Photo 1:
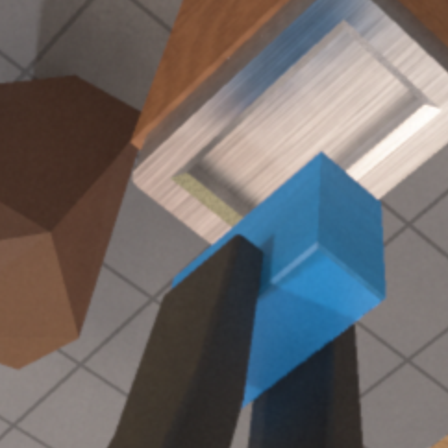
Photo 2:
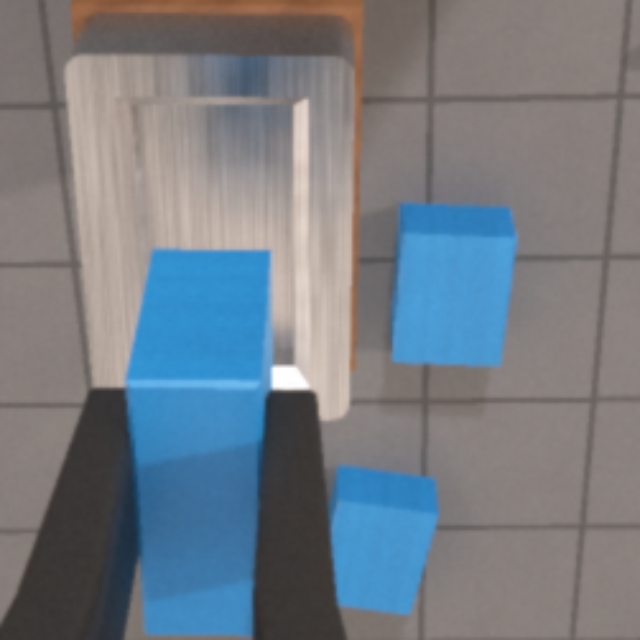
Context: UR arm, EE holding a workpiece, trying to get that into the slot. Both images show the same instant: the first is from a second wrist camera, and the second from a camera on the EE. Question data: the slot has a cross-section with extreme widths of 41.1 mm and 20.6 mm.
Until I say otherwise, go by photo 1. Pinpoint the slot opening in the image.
[303, 144]
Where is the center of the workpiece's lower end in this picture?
[275, 238]
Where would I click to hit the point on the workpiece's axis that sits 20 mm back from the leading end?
[266, 321]
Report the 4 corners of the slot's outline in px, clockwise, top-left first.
[185, 178], [343, 34], [425, 110], [266, 243]
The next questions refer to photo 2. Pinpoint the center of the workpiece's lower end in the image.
[216, 371]
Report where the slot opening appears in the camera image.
[216, 250]
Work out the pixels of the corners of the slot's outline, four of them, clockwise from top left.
[129, 110], [292, 112], [294, 376], [147, 374]
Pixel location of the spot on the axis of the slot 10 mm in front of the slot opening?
[210, 292]
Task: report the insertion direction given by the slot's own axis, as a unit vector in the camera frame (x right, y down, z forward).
[0.02, -0.49, 0.87]
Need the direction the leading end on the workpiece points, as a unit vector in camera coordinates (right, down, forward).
[0.02, -0.49, 0.87]
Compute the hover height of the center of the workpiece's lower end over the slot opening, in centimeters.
2.96 cm
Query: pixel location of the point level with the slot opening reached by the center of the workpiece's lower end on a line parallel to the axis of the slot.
[232, 236]
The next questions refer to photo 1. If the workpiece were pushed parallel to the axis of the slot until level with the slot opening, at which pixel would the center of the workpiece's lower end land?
[285, 144]
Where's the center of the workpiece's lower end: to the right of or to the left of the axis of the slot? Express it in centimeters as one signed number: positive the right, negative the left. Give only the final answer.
-0.32
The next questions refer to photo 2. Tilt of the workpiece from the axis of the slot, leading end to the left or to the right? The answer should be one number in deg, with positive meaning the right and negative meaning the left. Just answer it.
0
